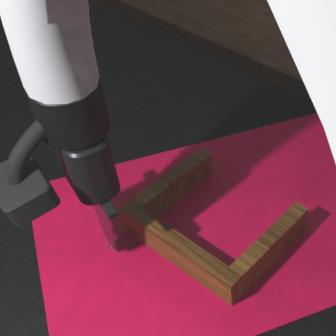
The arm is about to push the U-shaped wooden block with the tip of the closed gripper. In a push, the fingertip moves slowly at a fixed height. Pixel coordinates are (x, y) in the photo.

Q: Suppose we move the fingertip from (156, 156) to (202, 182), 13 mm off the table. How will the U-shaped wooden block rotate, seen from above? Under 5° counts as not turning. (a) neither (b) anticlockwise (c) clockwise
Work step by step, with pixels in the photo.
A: In the photo, it goes mostly right.
The center of mass is at (203, 228).
The push's line passes above the center of mass.
Pushing right, above the center of mass, turns it clockwise.
Answer: c
